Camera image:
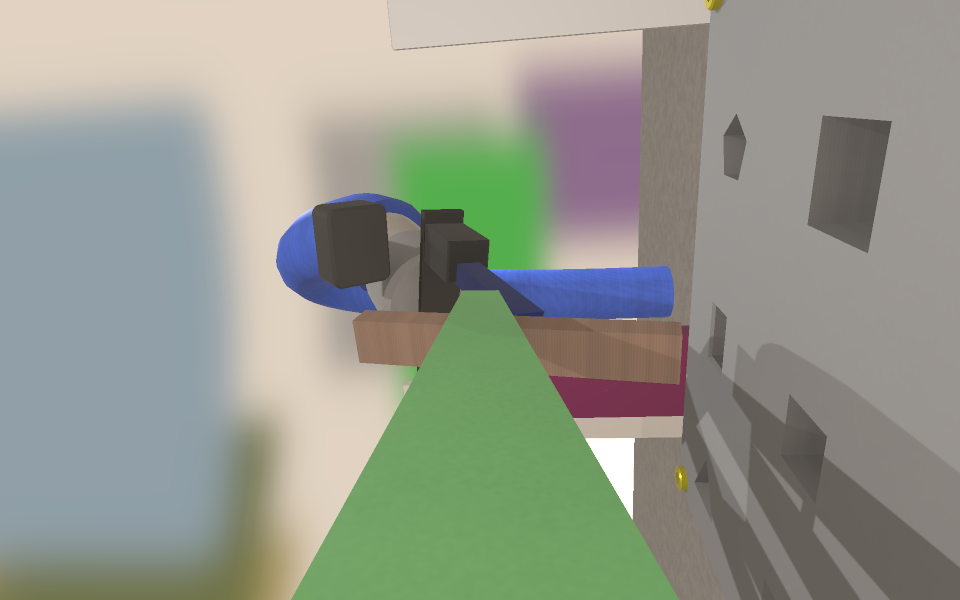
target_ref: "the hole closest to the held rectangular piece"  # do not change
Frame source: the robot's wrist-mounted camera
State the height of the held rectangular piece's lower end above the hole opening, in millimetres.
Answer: 7.4 mm

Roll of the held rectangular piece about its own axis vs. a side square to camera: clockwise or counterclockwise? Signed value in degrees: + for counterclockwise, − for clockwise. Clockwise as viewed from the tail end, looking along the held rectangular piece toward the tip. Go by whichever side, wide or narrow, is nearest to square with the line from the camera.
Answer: -26

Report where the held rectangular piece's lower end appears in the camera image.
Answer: (680, 352)

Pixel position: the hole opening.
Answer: (717, 338)

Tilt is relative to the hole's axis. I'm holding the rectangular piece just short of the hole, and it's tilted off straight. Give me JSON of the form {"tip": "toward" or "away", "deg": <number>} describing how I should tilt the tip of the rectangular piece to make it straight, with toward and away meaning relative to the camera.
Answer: {"tip": "away", "deg": 11}

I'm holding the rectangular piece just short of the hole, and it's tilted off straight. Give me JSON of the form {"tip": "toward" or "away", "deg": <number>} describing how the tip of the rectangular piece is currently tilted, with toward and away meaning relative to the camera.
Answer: {"tip": "toward", "deg": 11}

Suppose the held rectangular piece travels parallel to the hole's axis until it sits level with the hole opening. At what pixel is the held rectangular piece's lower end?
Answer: (718, 351)

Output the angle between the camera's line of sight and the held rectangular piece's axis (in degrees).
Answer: 86°

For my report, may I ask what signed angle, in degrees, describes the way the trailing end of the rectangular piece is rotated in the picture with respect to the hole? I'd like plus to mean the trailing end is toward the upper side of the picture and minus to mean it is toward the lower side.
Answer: +5°

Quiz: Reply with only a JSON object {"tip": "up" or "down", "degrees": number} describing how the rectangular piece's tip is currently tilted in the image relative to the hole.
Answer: {"tip": "down", "degrees": 5}

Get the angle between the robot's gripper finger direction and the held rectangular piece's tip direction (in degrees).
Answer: 106°

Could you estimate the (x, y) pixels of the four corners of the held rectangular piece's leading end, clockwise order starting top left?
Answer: (680, 321), (682, 335), (679, 384), (677, 368)
